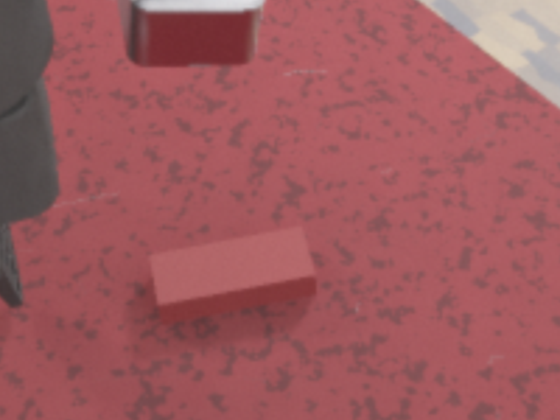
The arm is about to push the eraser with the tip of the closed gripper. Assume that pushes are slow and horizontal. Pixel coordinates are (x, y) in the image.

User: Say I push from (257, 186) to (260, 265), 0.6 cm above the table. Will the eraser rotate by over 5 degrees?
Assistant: Yes

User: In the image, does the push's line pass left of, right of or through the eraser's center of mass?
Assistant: Right of it
